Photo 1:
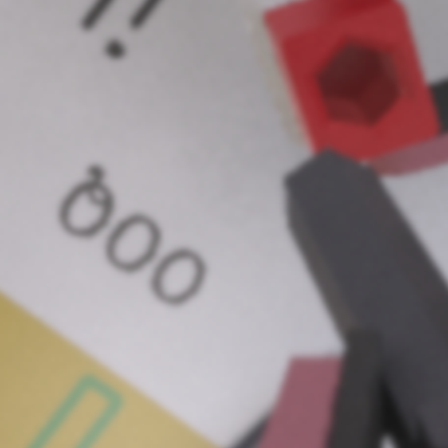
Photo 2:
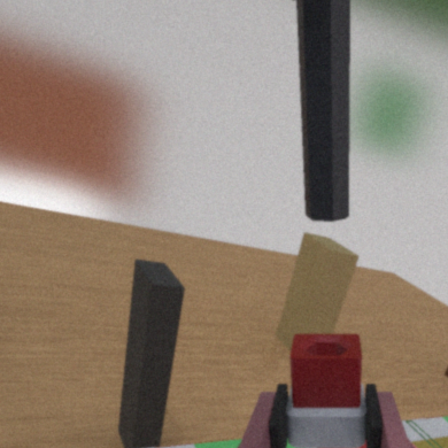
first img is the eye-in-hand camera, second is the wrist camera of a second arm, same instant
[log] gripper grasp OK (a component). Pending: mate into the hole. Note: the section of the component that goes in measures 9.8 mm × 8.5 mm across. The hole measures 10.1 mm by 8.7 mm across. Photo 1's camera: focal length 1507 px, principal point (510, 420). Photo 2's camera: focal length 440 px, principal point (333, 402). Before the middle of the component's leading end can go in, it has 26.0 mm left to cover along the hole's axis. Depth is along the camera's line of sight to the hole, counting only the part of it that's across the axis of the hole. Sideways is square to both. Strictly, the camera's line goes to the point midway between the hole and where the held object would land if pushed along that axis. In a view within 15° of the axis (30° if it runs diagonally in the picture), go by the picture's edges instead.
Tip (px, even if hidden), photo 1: (328, 194)
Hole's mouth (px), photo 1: (361, 89)
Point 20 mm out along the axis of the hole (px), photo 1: (401, 147)
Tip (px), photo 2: (327, 218)
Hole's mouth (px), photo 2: (326, 345)
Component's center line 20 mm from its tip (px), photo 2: (325, 107)
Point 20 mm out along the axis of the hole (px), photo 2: (325, 256)
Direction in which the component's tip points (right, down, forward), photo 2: [0.01, 0.85, 0.53]
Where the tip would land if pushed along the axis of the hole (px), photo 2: (327, 331)
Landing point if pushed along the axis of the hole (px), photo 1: (285, 112)

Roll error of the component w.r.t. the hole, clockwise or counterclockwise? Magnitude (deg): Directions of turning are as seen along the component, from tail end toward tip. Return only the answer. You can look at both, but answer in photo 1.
14° clockwise

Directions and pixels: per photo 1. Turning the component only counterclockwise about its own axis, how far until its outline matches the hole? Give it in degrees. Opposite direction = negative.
14

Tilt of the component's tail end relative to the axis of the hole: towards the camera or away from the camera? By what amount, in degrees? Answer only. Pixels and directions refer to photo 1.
1° away

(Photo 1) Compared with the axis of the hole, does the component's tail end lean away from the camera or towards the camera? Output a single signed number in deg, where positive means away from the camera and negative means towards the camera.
1

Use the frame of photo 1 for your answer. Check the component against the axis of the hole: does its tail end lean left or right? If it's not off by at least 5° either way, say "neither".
neither

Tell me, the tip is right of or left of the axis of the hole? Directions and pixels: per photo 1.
Left

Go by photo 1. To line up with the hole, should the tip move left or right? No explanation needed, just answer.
Right
